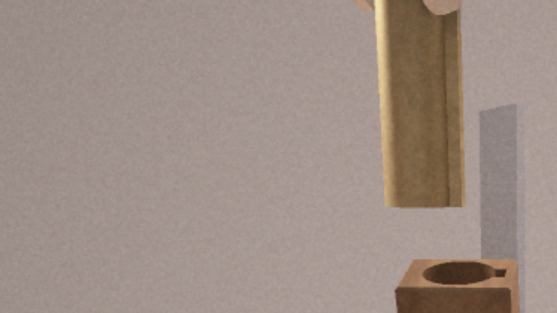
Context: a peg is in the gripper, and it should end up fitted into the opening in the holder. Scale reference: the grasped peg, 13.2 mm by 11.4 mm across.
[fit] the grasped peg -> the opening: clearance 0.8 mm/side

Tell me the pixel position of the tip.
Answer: (419, 205)
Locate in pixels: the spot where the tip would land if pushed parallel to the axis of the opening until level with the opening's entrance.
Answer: (426, 276)
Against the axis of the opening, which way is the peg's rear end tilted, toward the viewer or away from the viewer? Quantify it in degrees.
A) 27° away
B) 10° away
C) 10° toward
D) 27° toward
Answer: B
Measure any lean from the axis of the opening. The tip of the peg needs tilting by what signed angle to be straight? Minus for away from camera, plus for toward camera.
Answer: -10°
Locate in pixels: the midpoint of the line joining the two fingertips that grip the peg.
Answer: (397, 5)
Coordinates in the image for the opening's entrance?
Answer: (459, 272)
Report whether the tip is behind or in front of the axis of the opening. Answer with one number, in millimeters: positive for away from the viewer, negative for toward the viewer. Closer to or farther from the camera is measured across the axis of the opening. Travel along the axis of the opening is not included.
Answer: -0.9
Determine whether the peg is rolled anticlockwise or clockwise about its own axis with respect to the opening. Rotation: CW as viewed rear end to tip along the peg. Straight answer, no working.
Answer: clockwise
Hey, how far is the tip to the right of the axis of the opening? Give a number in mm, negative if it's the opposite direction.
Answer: -5.8
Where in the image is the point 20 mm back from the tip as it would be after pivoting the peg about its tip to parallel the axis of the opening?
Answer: (408, 81)
